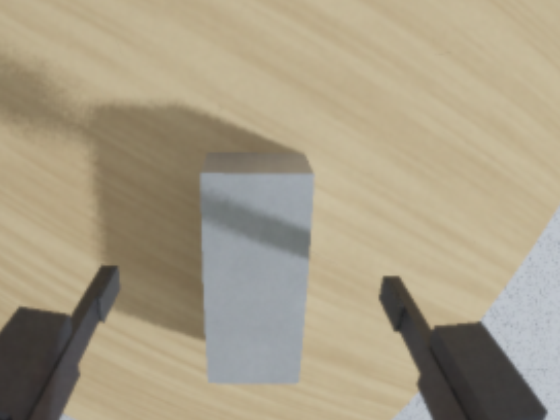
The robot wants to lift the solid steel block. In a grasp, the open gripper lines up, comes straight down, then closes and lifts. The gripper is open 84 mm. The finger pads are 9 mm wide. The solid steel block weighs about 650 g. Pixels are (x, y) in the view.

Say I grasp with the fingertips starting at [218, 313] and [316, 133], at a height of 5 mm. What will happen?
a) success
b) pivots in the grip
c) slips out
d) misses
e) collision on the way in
e
